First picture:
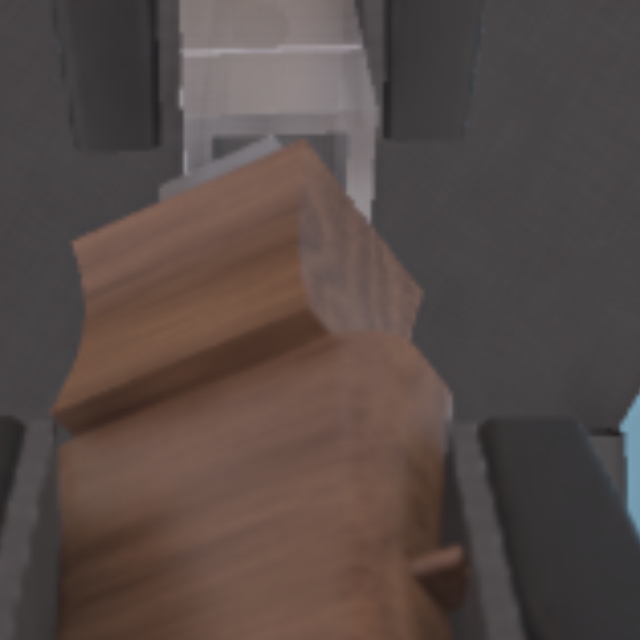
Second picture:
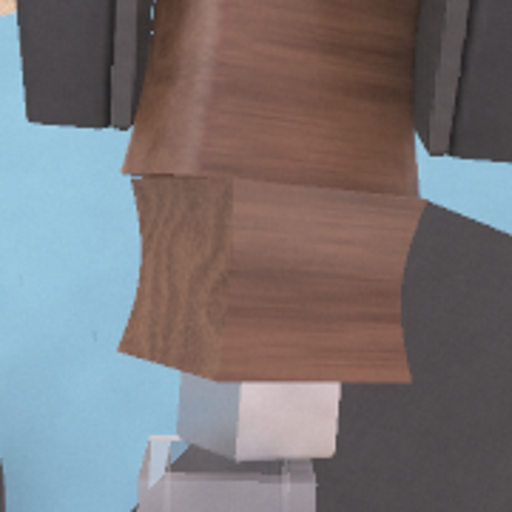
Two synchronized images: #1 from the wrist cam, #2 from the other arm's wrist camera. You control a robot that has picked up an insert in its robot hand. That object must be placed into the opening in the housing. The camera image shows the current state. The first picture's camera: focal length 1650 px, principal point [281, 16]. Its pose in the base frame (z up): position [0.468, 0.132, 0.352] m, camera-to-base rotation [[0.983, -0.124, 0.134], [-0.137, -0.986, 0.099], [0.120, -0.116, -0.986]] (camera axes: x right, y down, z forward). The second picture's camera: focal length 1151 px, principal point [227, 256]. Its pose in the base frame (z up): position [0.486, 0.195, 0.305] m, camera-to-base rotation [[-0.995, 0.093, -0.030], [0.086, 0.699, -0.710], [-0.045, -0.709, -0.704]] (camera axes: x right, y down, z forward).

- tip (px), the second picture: [253, 448]
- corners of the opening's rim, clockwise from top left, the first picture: [211, 137], [348, 132], [344, 237], [212, 242]
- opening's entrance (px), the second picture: [227, 456]

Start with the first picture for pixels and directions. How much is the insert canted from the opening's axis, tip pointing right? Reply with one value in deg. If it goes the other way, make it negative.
4
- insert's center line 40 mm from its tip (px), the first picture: [246, 636]

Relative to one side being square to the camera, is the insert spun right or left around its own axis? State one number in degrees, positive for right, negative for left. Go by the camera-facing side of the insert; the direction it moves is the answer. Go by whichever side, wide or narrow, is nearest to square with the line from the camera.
-31
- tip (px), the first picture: [250, 199]

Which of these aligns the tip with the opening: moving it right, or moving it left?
right
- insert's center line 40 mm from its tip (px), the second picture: [288, 22]
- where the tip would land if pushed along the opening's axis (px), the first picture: [249, 193]
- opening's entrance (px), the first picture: [279, 188]
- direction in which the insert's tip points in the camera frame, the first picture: [-0.01, -0.60, 0.80]
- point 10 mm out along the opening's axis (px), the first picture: [288, 269]
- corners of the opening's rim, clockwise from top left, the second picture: [171, 440], [284, 442], [289, 474], [164, 472]

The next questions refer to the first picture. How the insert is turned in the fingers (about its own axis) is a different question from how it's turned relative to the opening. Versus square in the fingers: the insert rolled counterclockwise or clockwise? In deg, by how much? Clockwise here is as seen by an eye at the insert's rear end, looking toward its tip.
counterclockwise, 31°

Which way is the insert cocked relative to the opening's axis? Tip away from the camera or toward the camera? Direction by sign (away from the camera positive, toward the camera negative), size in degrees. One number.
-4

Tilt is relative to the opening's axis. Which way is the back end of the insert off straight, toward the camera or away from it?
Away from the camera, by 4°.
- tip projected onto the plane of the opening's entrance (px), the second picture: [253, 456]

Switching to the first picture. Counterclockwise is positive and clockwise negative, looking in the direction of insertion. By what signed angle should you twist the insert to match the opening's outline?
-31°

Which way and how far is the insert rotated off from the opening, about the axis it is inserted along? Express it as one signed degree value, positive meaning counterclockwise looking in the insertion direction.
+31°
